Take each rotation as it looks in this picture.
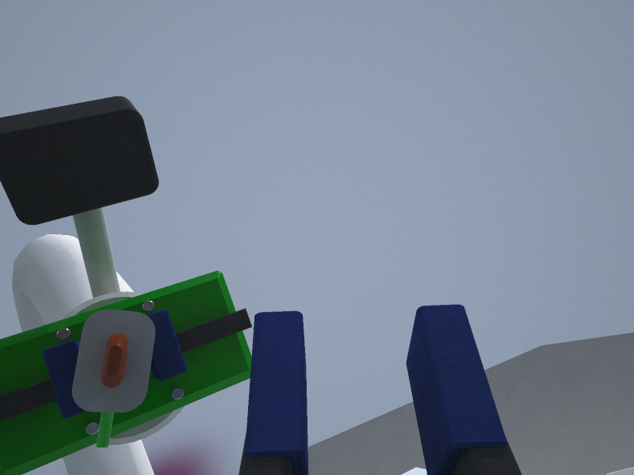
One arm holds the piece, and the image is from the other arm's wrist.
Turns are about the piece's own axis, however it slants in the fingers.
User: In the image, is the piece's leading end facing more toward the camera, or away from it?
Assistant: toward

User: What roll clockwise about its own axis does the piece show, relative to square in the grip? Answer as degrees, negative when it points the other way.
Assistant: 25

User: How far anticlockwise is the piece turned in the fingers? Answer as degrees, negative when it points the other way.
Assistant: -25
